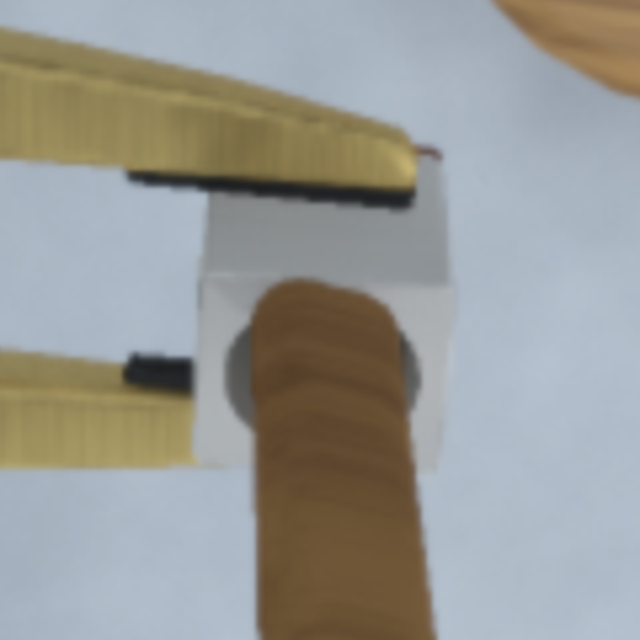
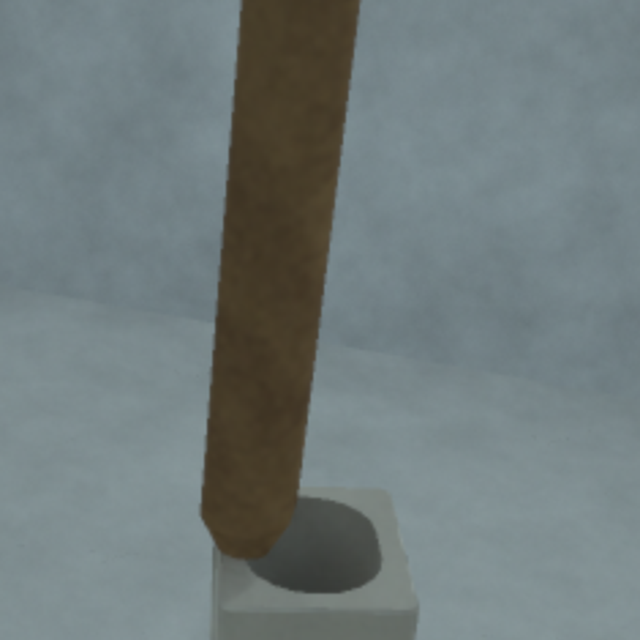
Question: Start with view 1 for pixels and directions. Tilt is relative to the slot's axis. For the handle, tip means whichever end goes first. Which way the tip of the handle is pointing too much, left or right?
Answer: It points too much to the left.

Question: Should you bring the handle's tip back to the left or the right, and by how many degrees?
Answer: The right, 2°

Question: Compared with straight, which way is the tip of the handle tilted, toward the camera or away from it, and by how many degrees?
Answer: Toward the camera, 3°

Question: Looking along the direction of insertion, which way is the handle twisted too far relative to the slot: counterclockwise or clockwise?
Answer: clockwise

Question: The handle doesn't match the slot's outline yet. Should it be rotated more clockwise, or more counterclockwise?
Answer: It should be rotated more counterclockwise.

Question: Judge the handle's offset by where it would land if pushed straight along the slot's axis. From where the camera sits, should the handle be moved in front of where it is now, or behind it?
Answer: behind

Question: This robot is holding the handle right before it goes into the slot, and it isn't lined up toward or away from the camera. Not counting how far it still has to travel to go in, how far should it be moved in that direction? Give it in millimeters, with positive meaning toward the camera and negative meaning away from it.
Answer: -6.8 mm

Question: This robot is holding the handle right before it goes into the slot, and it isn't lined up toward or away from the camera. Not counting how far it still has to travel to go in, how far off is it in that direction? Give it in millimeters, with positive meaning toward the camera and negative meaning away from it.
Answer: +6.8 mm
